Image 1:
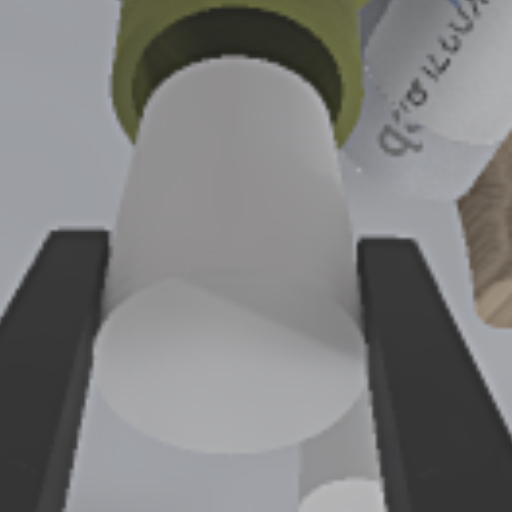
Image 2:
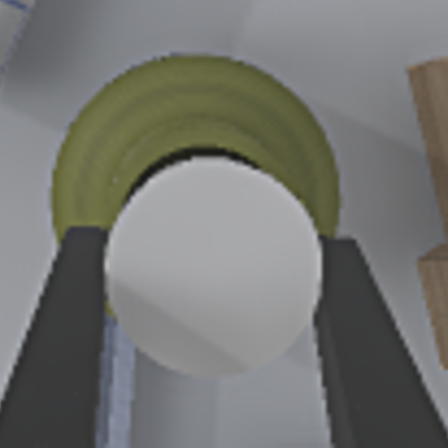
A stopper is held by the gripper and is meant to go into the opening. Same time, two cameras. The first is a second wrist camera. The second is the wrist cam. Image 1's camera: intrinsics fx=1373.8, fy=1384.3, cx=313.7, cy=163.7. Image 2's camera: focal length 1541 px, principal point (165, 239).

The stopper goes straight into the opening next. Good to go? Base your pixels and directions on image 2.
Yes. It's lined up and straight, so guide it straight in.
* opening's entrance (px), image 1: (237, 94)
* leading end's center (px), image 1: (236, 134)
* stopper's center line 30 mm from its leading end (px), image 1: (231, 329)
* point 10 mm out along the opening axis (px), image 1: (236, 148)
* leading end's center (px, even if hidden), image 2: (205, 236)
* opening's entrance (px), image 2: (203, 230)
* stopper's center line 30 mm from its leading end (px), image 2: (212, 264)
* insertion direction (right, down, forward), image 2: [-0.01, -0.12, 0.99]
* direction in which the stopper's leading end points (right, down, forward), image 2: [0.00, -0.12, 0.99]
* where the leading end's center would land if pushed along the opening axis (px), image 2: (203, 230)
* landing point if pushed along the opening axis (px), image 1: (237, 94)
